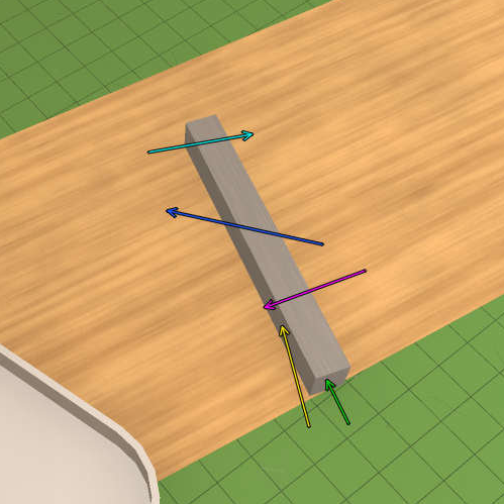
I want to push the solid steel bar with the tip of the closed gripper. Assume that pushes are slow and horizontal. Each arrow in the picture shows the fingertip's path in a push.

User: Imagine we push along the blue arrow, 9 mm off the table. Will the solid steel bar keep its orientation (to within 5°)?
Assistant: No
